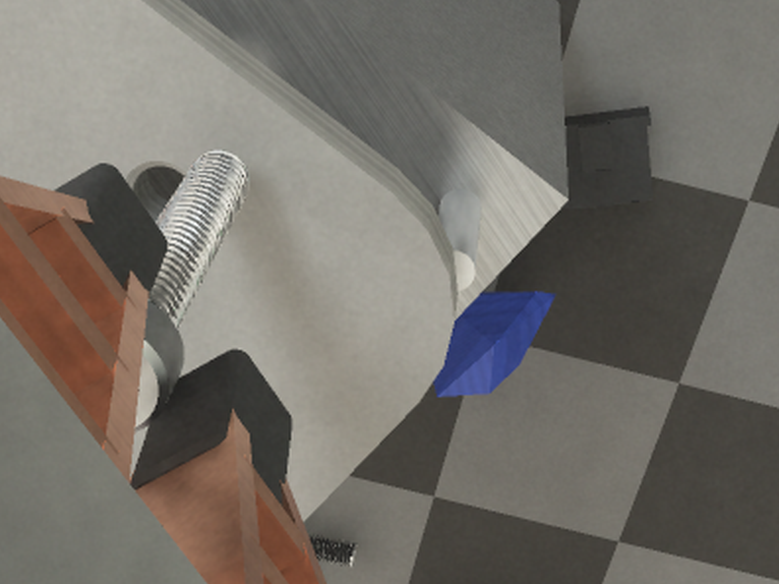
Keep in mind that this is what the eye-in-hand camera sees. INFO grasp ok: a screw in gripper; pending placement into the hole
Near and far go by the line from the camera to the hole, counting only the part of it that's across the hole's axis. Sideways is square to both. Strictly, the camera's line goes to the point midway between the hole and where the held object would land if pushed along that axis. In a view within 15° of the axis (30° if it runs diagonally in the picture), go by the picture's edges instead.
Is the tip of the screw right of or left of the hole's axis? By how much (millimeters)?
right, 3.9 mm
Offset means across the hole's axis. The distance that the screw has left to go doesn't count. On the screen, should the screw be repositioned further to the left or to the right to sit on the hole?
It should be repositioned further to the left.
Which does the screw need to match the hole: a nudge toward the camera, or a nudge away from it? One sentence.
It needs a nudge away from the camera.
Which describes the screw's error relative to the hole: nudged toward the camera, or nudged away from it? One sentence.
It's nudged toward the camera.
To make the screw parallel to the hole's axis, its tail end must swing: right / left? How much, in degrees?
0.0°
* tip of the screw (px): (221,177)
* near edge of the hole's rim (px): (176,174)
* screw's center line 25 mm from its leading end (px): (156,290)
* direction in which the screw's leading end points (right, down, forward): [0.10, -0.46, 0.88]
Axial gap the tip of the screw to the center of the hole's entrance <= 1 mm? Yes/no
no
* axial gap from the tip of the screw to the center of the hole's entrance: 4.3 mm
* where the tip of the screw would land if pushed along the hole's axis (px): (230,161)
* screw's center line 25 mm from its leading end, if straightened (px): (156,290)
